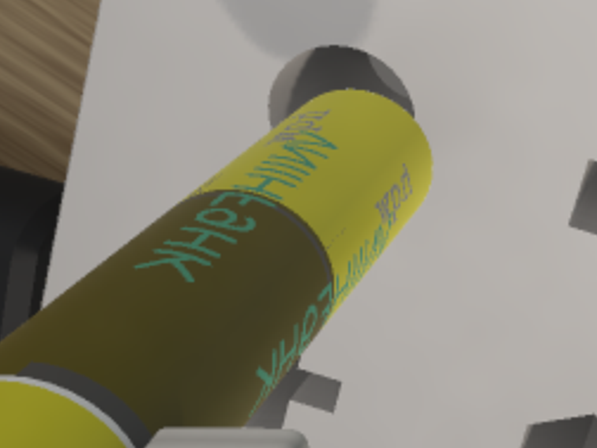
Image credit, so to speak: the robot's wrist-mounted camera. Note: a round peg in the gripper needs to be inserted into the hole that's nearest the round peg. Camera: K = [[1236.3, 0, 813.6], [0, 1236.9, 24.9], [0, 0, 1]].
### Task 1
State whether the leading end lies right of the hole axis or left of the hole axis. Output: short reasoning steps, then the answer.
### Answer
Leading end at [357, 161], hole at [341, 116]
Gap along the axis ≈ 11.2 mm
Pushed straight in, it lands at [393, 127]
Its miss has a component of 50.5 px right
Scale that way ≈ 8.41 px/mm
Offset = 50.5 / 8.41 = 6.0 mm
Final answer: right

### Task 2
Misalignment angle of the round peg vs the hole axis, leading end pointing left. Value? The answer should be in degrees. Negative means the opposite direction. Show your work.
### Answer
Leading end at [357, 161]
50 mm back along its center line: [95, 420]
If it were straight, that would be at [88, 420]
The difference has a component of 7.1 px right
At about 14.06 px/mm, that's 7.1 / 14.06 = 0.5 mm
Its back end leans asin(0.5 / 50) = 1° that way, so its leading end points left
Final answer: +1

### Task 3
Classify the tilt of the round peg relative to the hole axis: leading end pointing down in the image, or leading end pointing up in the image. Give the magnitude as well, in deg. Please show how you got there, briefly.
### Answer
Leading end at [357, 161]
50 mm back along its center line: [95, 420]
If it were straight, that would be at [88, 420]
The difference has a component of 0.4 px up in the image
At about 12.76 px/mm, that's 0.4 / 12.76 = 0.0 mm
Its back end leans asin(0.0 / 50) = 0° that way
Final answer: 0°

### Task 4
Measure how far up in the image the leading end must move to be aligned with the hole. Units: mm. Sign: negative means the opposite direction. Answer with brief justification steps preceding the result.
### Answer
Leading end at [357, 161], hole at [341, 116]
Gap along the axis ≈ 11.2 mm
Pushed straight in, it lands at [393, 127]
Its miss has a component of 10.3 px down in the image
Scale that way ≈ 8.06 px/mm
Offset = 10.3 / 8.06 = 1.3 mm
Final answer: +1.3

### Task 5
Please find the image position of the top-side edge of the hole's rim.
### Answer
[334, 45]

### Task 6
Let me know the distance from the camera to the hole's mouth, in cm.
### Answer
15.6 cm

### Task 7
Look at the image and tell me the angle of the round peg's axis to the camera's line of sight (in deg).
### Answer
29°

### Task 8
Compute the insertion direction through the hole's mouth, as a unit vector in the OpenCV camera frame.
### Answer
[0.02, -0.26, 0.97]

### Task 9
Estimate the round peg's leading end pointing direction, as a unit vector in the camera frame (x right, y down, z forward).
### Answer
[0.01, -0.26, 0.97]
